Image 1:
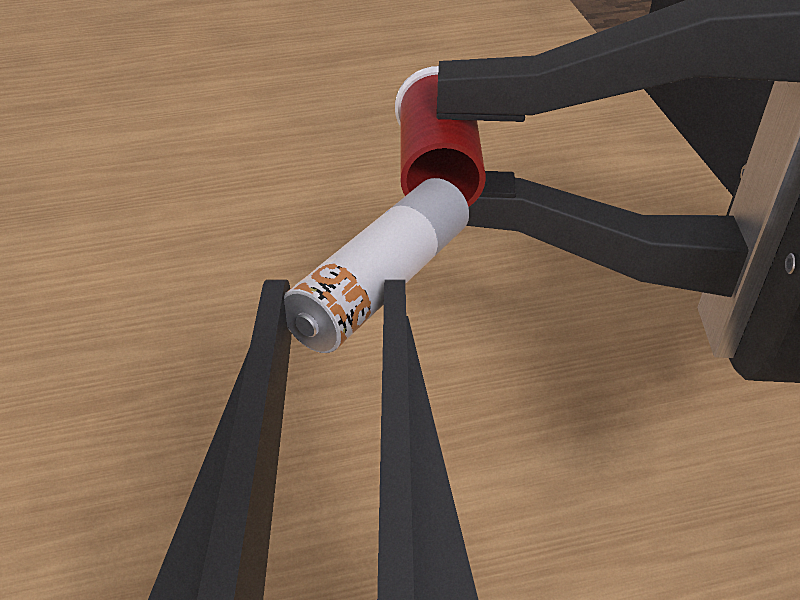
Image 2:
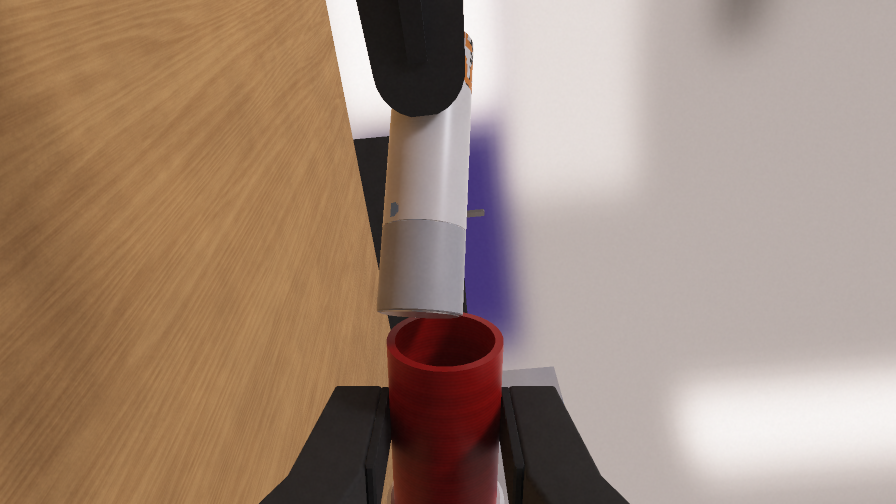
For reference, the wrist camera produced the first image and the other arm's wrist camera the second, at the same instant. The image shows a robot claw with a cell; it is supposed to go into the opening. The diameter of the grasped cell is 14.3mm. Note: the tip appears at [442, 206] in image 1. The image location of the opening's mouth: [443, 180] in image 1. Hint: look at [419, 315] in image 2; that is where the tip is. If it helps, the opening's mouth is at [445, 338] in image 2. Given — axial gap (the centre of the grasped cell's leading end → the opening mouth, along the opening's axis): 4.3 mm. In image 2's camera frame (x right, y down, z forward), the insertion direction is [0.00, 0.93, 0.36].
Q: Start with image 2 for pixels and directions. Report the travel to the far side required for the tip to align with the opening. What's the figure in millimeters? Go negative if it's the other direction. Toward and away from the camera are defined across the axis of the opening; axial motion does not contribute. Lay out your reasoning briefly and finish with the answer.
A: Image 2: tip at [419, 315], opening at [445, 338]
Image 1: tip at [442, 206], opening at [443, 180]
Let g be the gap along the axis, d the offset away from image 2's camera, and s the offset to the right in image 2
s ≈ -4.2 mm
In image 2 it looks 3.8 mm out along the axis: 0.86 g + 0.51 d + 0.01 s = 3.8
In image 1 it looks -0.5 mm across the axis (right is positive): -1.0 d + 0.07 s = -0.5
Solving: g = 4.3 mm, d = 0.2 mm
=> -0.2
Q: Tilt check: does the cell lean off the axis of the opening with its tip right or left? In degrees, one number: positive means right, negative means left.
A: -4
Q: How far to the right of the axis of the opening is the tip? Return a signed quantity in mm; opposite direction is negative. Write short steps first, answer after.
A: Tip at [419, 315], opening at [445, 338]
Gap along the axis ≈ 4.3 mm
Pushed straight in, it lands at [420, 337]
Its miss has a component of 25.1 px left
Scale that way ≈ 5.94 px/mm
Offset = 25.1 / 5.94 = 4.2 mm
=> -4.2
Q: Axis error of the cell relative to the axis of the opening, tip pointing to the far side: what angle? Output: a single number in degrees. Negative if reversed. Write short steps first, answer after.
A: If it were straight, the cell would be seen about 62° from end-on
It's seen about 94° from end-on
Its back end leans 94 - 62 = 32° to the far side, so its tip points to the near side
=> -32
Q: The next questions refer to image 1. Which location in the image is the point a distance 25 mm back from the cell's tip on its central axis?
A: [382, 258]
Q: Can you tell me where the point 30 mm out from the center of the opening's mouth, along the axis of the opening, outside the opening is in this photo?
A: [449, 260]
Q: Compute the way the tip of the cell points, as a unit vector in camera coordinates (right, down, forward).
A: [0.54, -0.52, 0.66]
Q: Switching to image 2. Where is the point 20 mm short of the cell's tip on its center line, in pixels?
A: [426, 199]
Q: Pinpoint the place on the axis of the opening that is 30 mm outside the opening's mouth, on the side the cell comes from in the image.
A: [444, 160]
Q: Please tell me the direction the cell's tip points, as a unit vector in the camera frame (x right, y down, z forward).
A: [-0.05, 0.98, -0.20]
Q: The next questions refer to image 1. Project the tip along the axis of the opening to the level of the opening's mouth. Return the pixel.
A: [441, 195]
